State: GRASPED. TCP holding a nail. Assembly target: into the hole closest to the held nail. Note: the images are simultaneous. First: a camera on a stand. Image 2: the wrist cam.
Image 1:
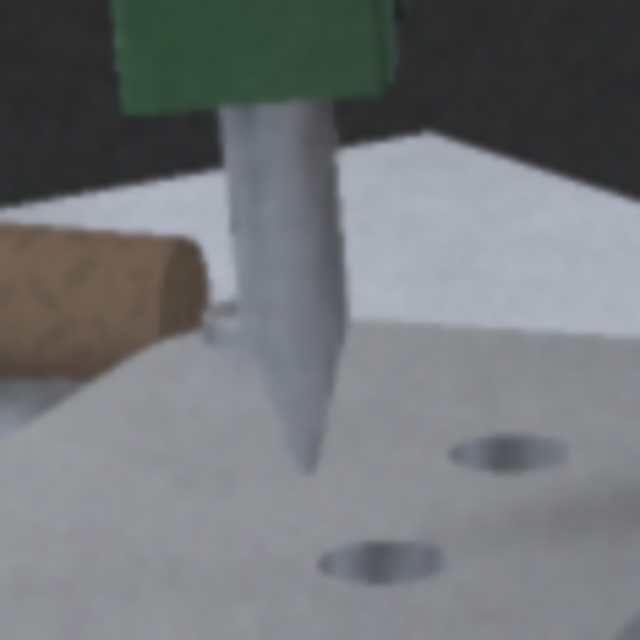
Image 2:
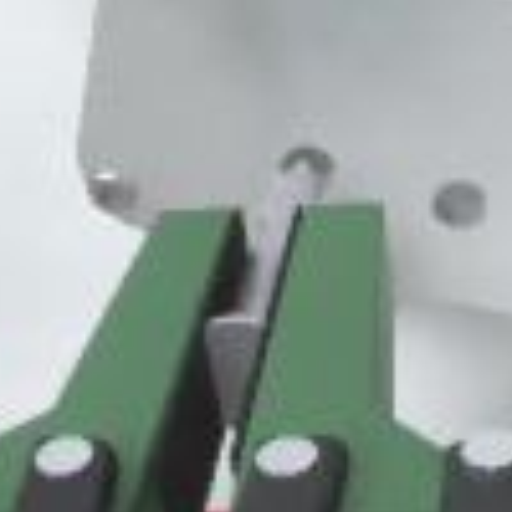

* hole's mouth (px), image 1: (384, 562)
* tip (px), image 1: (307, 473)
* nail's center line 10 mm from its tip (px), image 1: (291, 288)
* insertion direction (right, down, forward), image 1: [0.09, 0.94, 0.34]
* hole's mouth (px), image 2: (307, 171)
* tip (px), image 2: (304, 162)
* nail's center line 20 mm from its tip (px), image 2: (280, 246)
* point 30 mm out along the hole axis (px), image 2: (279, 312)
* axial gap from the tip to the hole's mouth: 4.8 mm
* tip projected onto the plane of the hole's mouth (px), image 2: (308, 143)
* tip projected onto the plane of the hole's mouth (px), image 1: (310, 559)
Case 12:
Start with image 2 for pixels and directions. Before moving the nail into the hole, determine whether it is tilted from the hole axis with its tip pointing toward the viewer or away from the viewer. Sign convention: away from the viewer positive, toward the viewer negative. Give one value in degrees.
3
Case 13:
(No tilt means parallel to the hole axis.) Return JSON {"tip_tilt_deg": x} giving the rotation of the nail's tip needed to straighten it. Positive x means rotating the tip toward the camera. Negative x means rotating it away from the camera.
{"tip_tilt_deg": 3}
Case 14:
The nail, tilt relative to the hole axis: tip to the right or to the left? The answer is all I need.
right
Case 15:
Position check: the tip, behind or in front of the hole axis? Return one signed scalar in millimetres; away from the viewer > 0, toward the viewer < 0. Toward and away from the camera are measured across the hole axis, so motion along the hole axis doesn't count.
-3.9
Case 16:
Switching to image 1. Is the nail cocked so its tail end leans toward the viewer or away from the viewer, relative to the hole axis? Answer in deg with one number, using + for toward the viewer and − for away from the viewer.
1
